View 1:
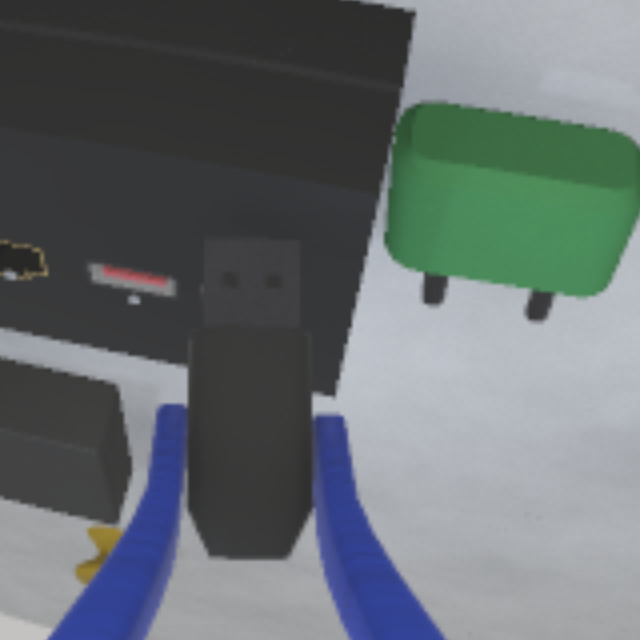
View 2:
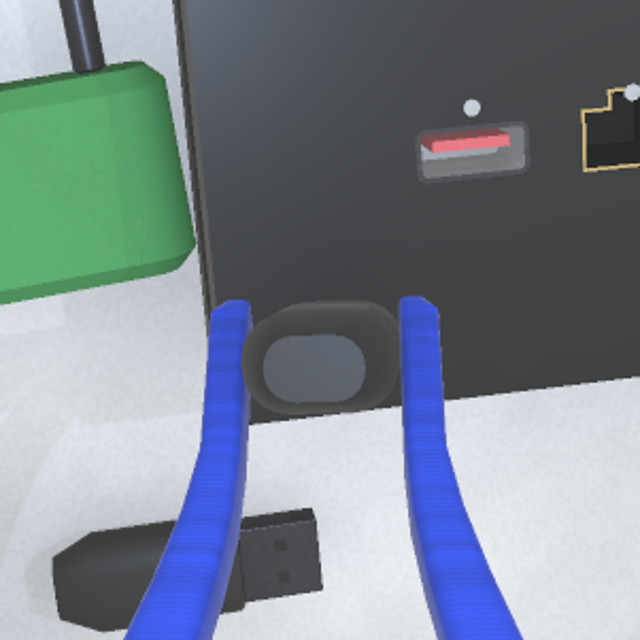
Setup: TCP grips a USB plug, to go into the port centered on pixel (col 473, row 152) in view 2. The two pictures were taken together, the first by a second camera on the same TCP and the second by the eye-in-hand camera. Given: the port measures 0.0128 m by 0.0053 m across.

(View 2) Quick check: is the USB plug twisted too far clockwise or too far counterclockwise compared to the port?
clockwise
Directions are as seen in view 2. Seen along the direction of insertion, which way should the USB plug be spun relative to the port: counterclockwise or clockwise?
It should be spun counterclockwise.
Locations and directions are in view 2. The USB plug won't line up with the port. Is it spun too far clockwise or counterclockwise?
It's spun 3° too far clockwise.
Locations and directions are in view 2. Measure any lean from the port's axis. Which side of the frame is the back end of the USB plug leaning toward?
Left
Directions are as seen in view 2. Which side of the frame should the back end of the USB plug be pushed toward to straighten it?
Right
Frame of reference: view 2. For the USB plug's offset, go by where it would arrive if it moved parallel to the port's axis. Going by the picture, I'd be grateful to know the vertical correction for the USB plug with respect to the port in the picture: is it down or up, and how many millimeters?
Up, 21.7 mm
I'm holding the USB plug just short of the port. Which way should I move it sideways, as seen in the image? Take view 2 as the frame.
Right.
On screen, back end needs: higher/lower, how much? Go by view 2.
Lower, 13°
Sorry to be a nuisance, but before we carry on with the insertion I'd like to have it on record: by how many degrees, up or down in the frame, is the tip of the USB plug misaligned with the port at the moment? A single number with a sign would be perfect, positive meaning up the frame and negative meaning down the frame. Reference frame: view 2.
-13°
